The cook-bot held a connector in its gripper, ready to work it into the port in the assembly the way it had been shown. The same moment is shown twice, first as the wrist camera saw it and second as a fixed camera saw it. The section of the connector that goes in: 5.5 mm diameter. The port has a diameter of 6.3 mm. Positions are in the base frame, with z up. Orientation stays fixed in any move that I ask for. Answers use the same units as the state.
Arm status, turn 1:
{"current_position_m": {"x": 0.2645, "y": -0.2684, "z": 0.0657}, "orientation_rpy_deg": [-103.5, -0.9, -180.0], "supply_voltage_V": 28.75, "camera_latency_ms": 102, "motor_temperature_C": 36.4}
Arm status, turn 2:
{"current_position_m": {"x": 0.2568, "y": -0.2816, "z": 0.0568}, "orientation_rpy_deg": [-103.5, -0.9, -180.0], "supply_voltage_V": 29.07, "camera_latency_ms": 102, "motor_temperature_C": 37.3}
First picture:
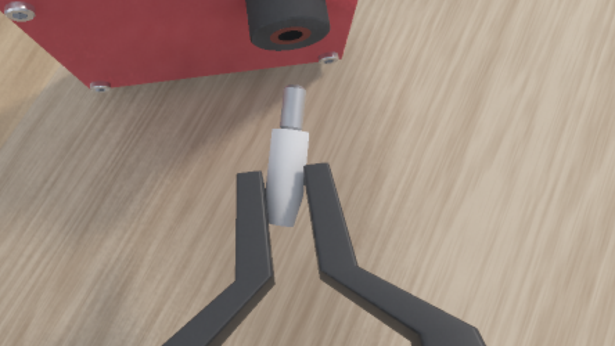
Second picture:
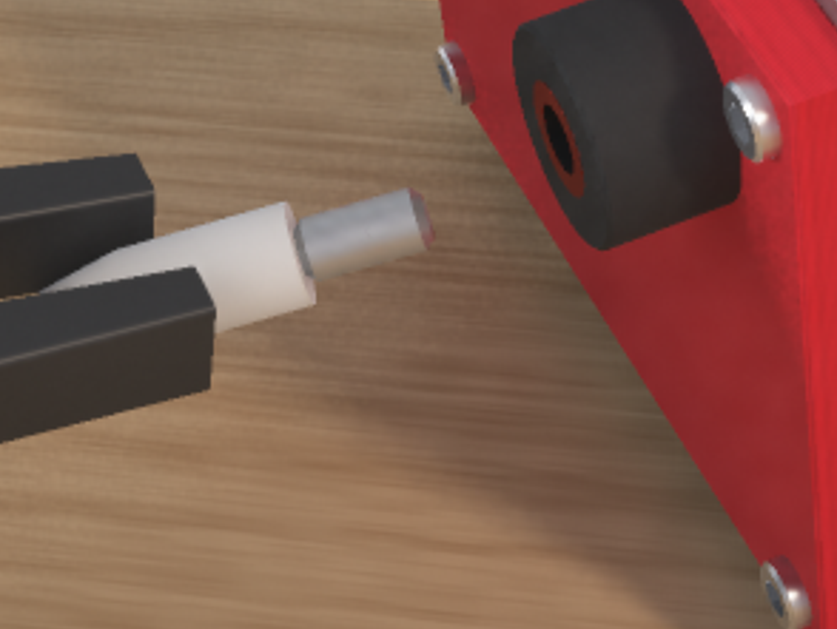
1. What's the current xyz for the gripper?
{"x": 0.2568, "y": -0.2816, "z": 0.0568}

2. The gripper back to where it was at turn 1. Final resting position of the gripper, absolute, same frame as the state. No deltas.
{"x": 0.2645, "y": -0.2684, "z": 0.0657}

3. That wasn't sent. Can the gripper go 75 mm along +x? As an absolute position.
{"x": 0.3318, "y": -0.2816, "z": 0.0568}
